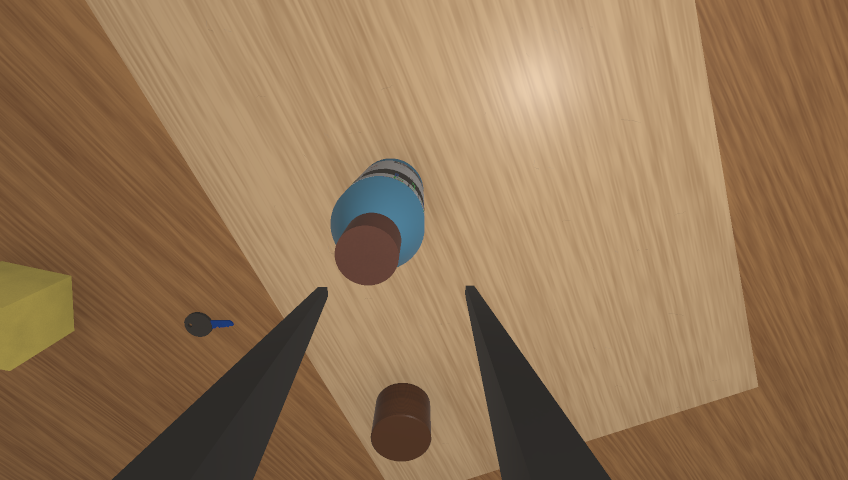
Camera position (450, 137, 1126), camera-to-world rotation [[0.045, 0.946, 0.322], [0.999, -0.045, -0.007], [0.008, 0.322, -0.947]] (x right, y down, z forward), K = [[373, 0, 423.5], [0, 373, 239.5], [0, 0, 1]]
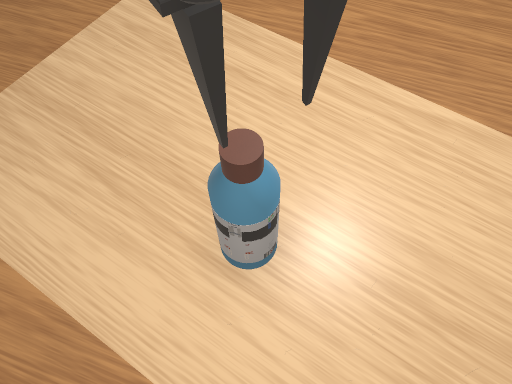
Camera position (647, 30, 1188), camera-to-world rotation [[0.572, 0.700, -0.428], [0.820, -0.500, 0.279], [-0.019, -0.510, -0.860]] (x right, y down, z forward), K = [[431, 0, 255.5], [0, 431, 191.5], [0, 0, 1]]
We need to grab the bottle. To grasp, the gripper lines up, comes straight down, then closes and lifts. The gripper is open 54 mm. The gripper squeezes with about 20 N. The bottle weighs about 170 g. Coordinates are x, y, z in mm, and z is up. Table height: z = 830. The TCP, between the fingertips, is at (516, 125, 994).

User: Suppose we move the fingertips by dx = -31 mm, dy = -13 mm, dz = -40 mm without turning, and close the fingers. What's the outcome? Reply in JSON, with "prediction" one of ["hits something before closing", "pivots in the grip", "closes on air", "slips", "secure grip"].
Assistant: {"prediction": "closes on air"}

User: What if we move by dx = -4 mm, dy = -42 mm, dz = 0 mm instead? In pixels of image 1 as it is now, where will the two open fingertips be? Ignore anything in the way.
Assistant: (219, 286) and (357, 285)

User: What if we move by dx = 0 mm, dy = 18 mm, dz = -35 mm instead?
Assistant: (382, 256) and (494, 255)

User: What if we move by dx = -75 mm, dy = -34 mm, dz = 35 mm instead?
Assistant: (109, 78) and (336, 77)

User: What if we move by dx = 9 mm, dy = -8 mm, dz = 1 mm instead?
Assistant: (309, 314) and (445, 312)
